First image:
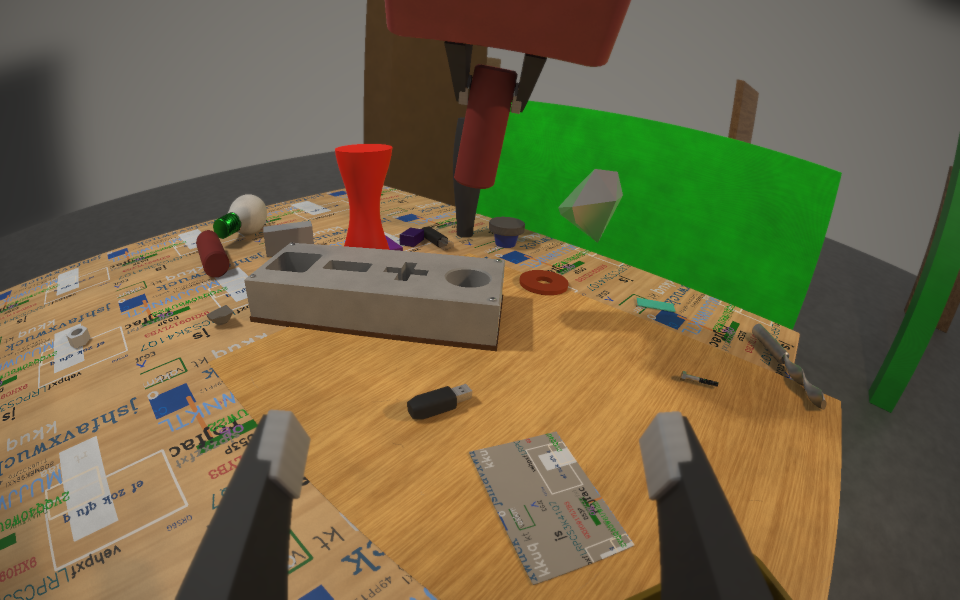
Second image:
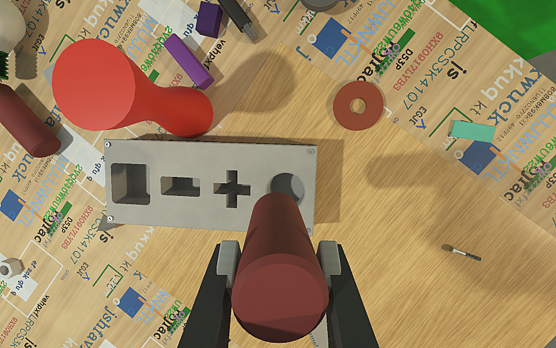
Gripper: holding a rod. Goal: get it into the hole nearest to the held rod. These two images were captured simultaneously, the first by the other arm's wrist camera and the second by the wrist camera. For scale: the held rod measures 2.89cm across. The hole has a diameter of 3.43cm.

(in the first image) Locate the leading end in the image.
[473, 183]

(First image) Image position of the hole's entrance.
[468, 276]

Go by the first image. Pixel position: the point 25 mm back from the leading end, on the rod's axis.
[480, 149]

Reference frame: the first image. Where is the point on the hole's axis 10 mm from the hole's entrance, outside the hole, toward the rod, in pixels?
[469, 265]

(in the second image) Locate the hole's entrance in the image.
[285, 191]

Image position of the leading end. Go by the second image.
[276, 214]

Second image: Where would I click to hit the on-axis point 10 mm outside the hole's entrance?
[284, 193]

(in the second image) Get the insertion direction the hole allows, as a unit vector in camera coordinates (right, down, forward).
[0.09, -0.10, 0.99]

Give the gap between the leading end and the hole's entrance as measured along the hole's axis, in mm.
74.3

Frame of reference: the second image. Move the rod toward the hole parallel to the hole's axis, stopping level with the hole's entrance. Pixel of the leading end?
[285, 193]

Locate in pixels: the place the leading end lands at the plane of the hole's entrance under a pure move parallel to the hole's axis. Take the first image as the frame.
[468, 277]

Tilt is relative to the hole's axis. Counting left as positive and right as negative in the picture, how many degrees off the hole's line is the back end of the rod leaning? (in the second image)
-7.5°

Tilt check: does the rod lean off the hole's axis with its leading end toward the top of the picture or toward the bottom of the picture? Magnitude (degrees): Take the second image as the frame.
2.7° up

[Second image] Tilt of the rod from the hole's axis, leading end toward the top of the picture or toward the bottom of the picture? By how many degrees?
2.7° up

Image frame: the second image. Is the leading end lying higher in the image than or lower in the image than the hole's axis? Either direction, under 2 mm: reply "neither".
neither
